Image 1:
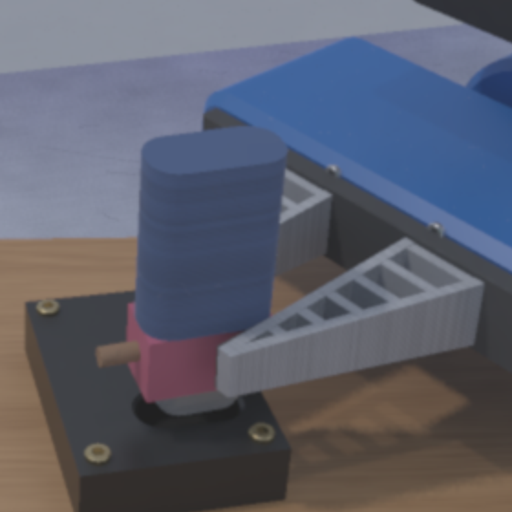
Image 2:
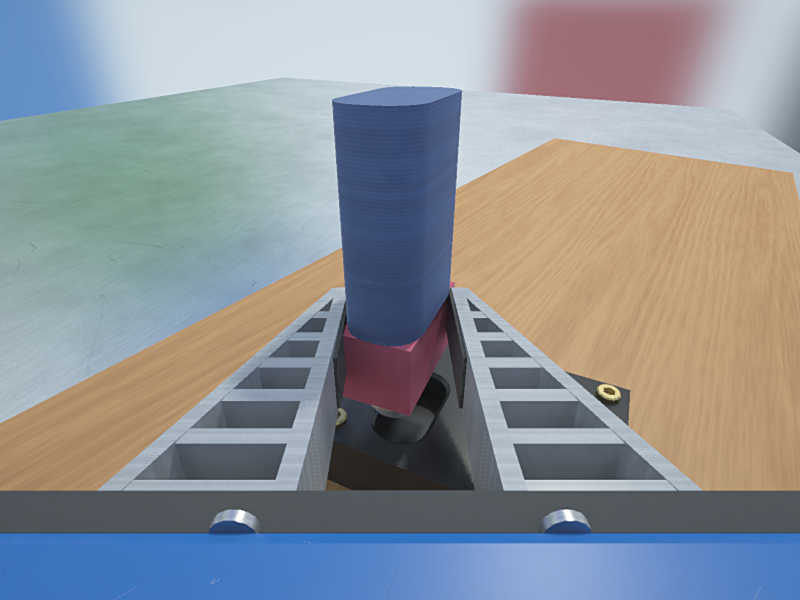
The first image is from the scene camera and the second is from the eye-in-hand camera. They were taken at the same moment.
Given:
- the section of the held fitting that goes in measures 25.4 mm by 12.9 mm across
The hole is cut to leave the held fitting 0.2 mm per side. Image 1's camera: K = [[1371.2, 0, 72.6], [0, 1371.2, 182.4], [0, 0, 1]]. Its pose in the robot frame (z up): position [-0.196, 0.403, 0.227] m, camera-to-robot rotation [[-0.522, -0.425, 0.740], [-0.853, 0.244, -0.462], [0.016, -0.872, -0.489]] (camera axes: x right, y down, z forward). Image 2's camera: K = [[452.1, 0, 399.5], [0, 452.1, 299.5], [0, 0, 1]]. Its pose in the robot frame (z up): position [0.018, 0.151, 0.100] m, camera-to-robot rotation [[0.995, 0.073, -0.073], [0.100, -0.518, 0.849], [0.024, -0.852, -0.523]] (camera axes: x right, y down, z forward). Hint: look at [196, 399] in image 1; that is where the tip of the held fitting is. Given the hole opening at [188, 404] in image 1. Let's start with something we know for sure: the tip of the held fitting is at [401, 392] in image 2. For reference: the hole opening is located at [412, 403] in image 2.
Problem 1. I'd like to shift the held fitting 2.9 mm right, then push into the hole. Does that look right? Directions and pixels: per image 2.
No. Twist the held fitting 3.4° clockwise, as seen from its top. Then make that move, and guide it straight in.
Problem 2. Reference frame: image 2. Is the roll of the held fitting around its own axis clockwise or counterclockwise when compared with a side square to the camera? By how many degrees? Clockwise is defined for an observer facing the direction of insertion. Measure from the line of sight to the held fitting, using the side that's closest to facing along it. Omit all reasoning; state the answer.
21.6° clockwise
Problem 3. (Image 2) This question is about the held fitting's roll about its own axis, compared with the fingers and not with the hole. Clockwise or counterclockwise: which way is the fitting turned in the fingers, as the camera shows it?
clockwise
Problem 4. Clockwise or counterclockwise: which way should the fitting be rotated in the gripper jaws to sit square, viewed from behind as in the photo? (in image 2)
Counterclockwise
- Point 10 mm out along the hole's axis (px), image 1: [190, 371]
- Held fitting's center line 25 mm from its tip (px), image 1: [202, 316]
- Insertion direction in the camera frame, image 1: [-0.02, 0.87, 0.49]
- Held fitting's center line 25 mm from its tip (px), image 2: [401, 308]
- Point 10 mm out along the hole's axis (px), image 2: [413, 373]
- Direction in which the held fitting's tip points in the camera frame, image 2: [0.00, 0.86, 0.50]
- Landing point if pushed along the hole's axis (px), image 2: [401, 402]
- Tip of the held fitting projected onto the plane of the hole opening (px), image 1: [195, 411]
